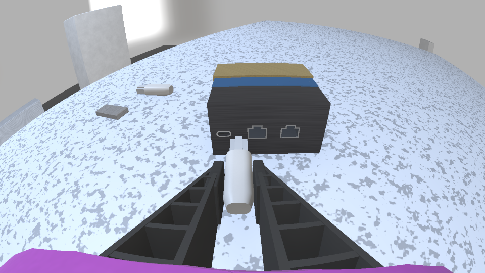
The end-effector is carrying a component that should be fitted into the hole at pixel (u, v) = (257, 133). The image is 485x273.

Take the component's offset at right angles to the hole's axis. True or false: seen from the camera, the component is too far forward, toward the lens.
False

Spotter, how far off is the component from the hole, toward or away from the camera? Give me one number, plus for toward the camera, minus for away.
-2.1 mm

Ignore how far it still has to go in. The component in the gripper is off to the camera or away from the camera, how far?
Away from the camera, 2.1 mm.

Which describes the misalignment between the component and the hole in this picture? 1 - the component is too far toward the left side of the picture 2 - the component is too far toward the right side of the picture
1
